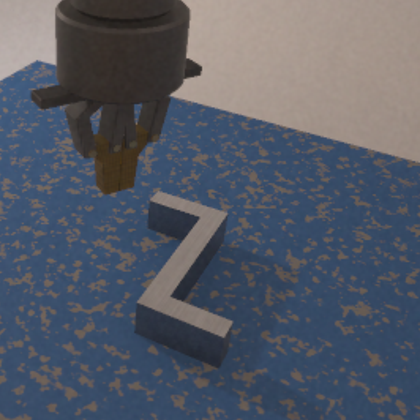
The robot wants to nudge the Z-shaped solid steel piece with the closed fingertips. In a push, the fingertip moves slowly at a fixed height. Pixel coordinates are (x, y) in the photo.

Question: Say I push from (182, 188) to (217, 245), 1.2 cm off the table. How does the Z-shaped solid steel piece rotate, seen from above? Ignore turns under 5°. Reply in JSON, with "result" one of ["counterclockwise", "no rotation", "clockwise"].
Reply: {"result": "clockwise"}
